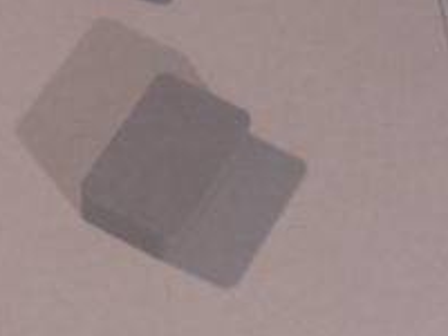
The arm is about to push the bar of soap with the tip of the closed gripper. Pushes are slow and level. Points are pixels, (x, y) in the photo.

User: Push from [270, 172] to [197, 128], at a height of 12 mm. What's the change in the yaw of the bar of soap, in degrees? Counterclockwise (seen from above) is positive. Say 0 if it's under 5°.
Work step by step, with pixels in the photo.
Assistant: In the photo, it goes mostly left.
The center of mass is at [165, 165].
The push's line passes above the center of mass.
Pushing left, above the center of mass, turns it counterclockwise.
Answer: 28
